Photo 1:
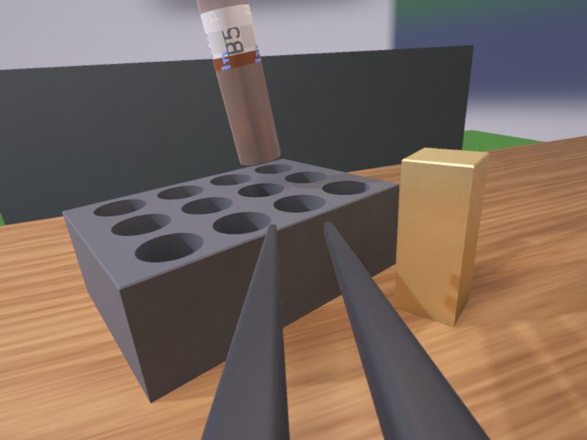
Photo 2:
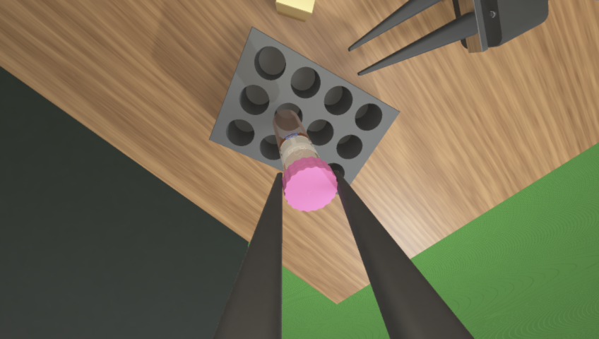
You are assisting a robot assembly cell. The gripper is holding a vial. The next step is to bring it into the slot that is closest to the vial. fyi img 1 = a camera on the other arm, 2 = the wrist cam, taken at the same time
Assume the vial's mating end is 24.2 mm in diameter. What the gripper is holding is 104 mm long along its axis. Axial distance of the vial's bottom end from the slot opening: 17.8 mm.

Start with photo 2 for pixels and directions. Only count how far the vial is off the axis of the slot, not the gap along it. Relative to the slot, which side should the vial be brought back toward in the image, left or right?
Right
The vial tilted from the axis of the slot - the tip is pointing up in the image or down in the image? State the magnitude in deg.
up, 5.0°
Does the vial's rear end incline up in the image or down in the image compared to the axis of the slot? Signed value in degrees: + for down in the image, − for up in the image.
+5.0
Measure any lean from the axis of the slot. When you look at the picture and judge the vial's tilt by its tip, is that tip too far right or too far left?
The tip is too far left.
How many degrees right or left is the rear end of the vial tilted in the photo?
7.2° right.
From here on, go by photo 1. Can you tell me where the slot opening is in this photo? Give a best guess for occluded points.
(261, 189)
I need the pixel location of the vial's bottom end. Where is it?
(260, 159)
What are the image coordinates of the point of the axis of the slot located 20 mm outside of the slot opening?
(257, 156)
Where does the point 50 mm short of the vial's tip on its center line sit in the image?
(239, 68)
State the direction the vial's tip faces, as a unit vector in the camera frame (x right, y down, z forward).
[0.19, 0.88, 0.44]
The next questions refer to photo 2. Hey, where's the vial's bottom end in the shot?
(285, 122)
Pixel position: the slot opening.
(288, 117)
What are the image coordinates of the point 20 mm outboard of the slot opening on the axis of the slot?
(288, 123)
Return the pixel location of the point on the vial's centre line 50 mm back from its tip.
(295, 146)
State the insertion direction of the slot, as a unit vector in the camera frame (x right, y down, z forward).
[-0.07, -0.45, 0.89]
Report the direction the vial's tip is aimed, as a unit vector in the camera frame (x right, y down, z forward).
[-0.19, -0.52, 0.83]
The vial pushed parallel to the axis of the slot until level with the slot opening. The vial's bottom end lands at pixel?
(285, 116)
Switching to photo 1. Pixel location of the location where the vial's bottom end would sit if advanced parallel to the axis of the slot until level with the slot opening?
(263, 188)
